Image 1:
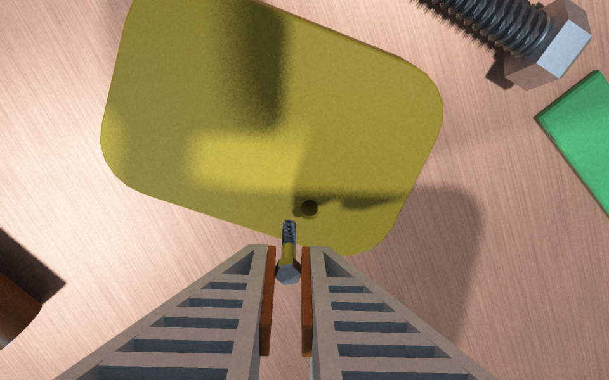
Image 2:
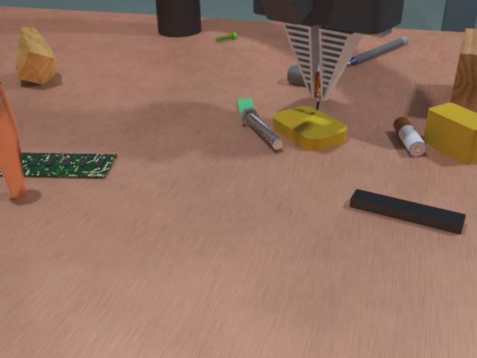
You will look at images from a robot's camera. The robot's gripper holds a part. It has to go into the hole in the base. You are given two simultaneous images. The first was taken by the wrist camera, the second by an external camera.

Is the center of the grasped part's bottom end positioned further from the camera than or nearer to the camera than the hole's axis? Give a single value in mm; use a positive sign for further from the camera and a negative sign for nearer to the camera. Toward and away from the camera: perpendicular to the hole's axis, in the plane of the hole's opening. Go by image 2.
-0.4

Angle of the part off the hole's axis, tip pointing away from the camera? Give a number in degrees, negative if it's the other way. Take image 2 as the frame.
-6

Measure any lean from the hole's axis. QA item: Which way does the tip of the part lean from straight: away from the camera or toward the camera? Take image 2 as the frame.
The tip leans 6° toward the camera.

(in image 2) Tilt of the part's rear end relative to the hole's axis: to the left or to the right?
Right

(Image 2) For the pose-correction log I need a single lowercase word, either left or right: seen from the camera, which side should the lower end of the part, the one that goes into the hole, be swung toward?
right

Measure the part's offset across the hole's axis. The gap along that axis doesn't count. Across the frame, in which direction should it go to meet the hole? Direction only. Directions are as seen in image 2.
left

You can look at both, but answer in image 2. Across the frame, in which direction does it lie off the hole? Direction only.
right
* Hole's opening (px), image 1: (309, 209)
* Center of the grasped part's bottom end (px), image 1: (289, 224)
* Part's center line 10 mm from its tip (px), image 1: (288, 253)
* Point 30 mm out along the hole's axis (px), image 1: (314, 286)
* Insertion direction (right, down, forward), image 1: [-0.01, -0.38, 0.92]
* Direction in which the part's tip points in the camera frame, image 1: [-0.01, -0.50, 0.87]
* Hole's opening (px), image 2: (311, 112)
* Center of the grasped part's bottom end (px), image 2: (317, 109)
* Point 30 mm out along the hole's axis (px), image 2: (313, 82)
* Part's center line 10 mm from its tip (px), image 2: (318, 99)
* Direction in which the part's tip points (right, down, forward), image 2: [-0.06, 0.91, 0.42]
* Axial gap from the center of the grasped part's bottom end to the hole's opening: 3.4 mm
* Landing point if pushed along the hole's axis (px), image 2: (317, 113)
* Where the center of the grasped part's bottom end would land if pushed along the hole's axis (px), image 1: (289, 217)

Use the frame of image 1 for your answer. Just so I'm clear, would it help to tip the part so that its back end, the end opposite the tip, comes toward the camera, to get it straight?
Yes

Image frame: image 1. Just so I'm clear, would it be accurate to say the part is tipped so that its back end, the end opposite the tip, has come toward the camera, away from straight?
No
